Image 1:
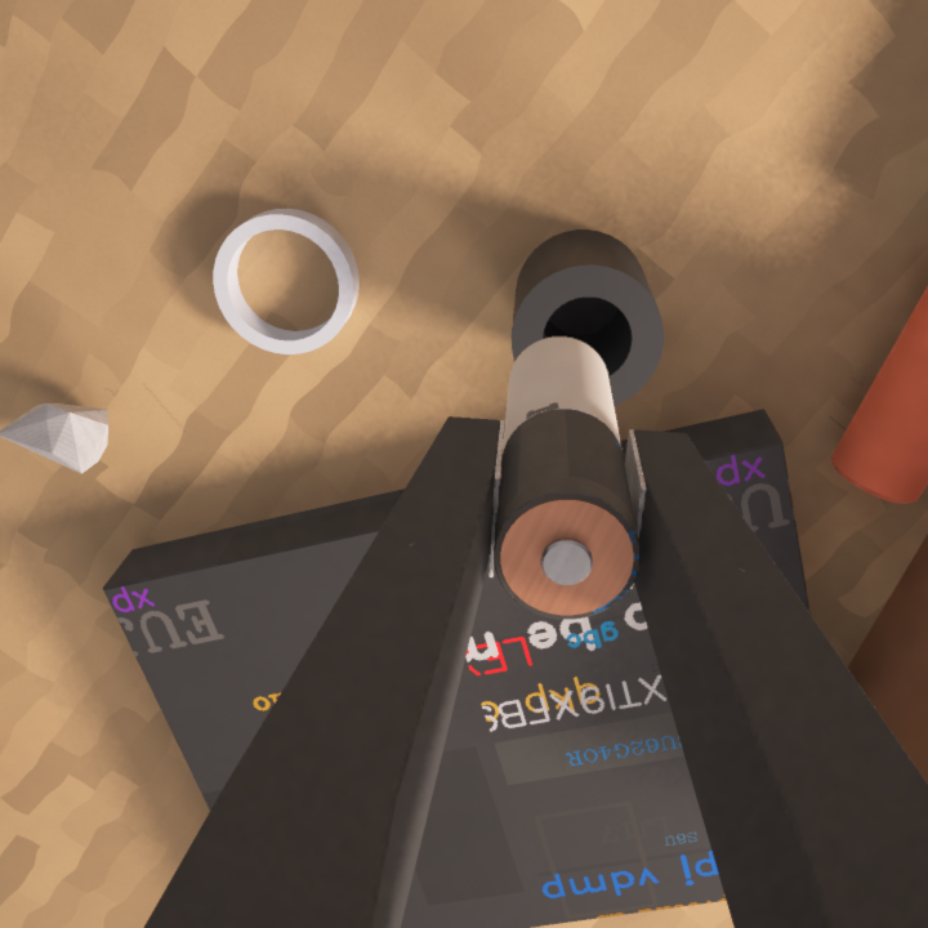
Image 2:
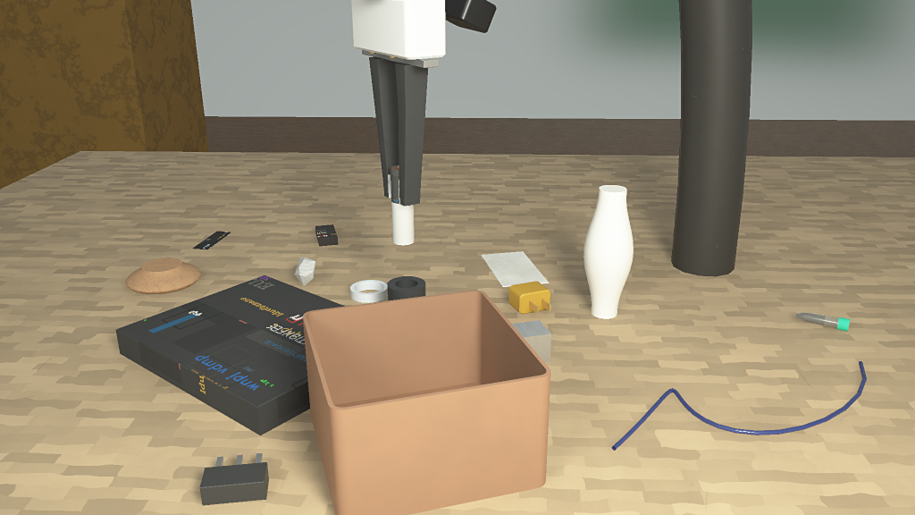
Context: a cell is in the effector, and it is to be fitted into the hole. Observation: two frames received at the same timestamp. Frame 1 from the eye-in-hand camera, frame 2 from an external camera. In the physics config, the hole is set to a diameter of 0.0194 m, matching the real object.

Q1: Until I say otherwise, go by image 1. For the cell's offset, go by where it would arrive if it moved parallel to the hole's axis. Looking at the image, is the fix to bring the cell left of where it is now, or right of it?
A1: The fix is to bring it right.

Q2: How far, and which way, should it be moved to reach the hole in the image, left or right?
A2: 6 mm right

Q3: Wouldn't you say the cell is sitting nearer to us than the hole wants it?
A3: Yes

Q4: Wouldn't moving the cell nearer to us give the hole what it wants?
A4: No

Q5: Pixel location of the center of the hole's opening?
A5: (587, 340)

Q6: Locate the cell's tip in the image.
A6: (558, 383)

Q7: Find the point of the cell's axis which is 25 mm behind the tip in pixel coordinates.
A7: (560, 435)

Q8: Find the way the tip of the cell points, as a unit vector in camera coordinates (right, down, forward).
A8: [0.07, -0.41, 0.91]

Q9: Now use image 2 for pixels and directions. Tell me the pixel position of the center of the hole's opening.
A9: (406, 283)

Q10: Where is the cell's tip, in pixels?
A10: (403, 241)

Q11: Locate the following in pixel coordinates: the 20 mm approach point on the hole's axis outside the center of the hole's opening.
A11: (405, 261)

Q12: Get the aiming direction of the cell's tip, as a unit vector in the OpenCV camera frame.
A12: [0.00, 0.93, 0.36]

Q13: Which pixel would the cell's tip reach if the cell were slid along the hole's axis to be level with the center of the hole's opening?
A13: (404, 280)

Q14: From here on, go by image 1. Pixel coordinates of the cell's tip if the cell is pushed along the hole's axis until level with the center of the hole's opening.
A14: (556, 328)

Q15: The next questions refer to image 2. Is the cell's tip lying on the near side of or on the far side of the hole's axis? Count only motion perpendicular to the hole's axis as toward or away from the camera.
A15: Far side

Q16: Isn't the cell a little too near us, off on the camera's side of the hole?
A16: No

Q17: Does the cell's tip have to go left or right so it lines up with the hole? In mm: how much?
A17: Right, 1 mm
